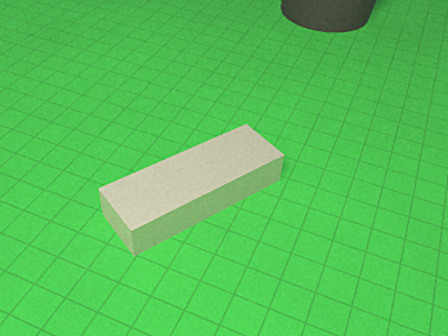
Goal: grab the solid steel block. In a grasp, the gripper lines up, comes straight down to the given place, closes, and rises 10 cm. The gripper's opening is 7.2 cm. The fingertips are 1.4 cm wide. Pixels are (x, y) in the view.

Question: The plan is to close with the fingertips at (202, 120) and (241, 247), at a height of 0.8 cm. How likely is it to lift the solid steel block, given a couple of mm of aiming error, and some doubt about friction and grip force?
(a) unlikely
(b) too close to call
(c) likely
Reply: c
